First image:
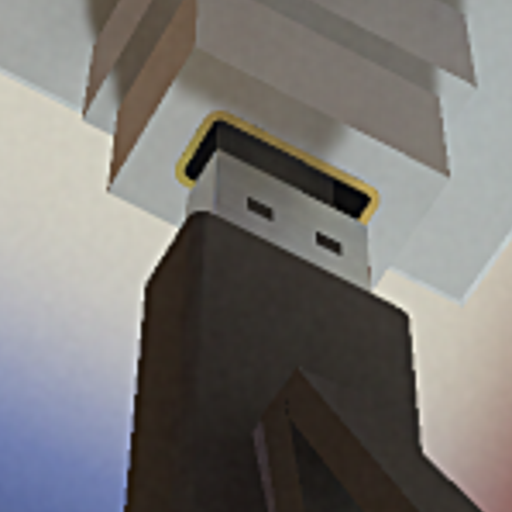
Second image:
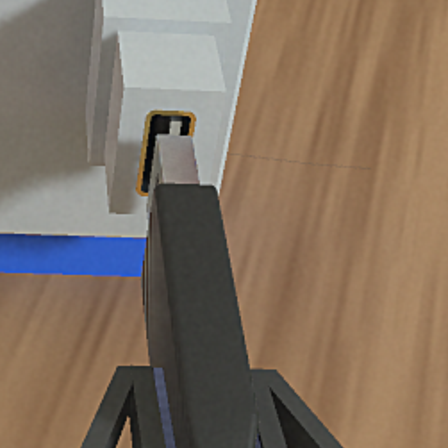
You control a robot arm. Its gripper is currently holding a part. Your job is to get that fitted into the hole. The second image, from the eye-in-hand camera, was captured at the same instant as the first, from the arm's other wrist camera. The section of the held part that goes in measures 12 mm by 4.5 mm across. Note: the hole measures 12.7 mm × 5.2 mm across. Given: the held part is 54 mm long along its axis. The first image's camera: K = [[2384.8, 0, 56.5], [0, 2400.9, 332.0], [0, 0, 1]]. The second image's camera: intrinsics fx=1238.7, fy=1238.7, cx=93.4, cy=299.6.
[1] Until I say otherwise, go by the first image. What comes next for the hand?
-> It's lined up and straight, so slide it straight in.
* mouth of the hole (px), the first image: (277, 185)
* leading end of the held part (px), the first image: (277, 211)
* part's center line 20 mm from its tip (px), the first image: (277, 366)
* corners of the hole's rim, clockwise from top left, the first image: (216, 116), (374, 196), (336, 253), (180, 174)
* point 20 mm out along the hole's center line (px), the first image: (277, 334)
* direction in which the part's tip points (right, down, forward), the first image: [0.08, -0.52, 0.85]
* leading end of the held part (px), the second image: (168, 172)
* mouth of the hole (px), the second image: (165, 155)
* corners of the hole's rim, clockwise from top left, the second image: (151, 114), (191, 115), (178, 193), (140, 192)
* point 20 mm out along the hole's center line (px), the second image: (179, 257)
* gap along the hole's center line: 3.7 mm
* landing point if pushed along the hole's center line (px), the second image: (166, 154)
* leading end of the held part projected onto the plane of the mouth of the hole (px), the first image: (277, 186)
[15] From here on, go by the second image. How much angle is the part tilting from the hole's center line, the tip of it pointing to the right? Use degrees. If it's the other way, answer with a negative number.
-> 0.0
